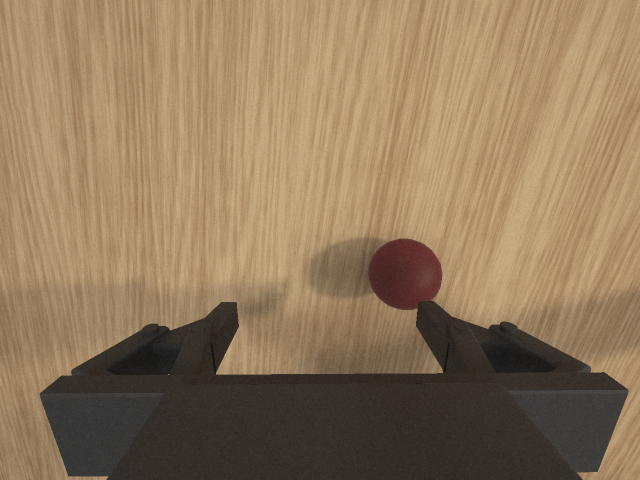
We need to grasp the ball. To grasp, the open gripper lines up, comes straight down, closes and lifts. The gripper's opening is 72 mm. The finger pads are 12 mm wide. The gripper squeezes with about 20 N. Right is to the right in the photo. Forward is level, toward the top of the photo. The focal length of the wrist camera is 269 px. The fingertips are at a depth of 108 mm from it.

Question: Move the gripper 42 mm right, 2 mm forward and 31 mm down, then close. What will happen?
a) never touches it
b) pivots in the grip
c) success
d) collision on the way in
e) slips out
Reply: c

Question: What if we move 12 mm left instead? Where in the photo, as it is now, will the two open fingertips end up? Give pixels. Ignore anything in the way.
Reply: [206, 314] and [386, 313]
